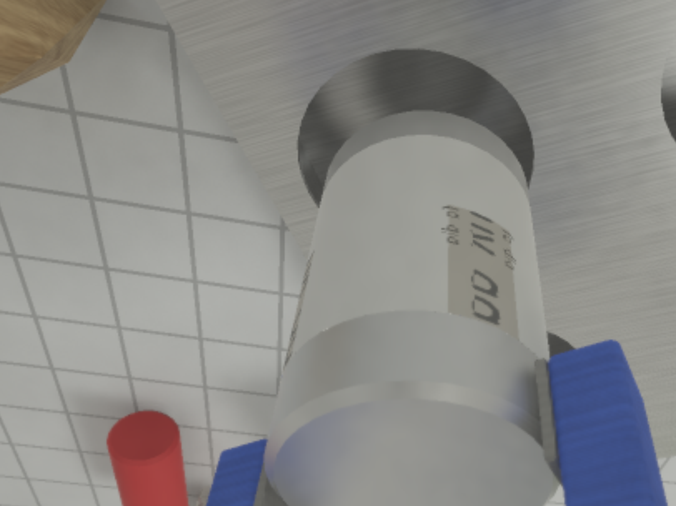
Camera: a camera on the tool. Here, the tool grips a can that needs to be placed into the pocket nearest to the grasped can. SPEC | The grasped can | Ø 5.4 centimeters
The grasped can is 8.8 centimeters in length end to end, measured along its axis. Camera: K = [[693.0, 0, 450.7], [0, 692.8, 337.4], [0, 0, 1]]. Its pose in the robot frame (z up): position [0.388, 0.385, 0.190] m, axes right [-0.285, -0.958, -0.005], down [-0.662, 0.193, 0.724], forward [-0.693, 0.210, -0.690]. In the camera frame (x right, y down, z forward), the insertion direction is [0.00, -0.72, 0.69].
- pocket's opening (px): [416, 165]
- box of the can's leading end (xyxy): [333, 114, 519, 270]
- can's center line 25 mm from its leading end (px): [424, 260]
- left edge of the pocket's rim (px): [297, 156]
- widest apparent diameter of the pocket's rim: 237 px
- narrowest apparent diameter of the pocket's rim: 206 px
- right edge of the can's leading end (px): [519, 206]
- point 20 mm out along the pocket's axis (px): [413, 209]
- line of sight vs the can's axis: 35 deg
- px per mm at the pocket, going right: 3.7
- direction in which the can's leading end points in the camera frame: [0.00, -0.72, 0.69]
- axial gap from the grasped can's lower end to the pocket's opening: 7.3 mm
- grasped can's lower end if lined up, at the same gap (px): [415, 180]
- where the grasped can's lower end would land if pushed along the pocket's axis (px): [427, 184]
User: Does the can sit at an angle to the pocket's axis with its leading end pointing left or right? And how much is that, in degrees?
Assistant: 0 deg
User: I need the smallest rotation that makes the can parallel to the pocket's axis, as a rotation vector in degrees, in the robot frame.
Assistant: [0, 0, 0]
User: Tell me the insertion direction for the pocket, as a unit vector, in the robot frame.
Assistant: [0.00, 0.00, -1.00]
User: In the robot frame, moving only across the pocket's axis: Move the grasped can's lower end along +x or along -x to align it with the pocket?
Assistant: +x
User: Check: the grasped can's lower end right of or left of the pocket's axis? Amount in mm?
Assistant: 3.4 mm right
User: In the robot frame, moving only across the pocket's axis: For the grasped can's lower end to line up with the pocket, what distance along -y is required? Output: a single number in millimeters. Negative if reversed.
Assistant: -1.0
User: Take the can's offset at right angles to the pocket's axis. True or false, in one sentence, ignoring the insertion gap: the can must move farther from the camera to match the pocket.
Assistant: False, it must not move farther from the camera.
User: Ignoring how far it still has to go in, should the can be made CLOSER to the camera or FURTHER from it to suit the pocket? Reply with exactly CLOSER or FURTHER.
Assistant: CLOSER
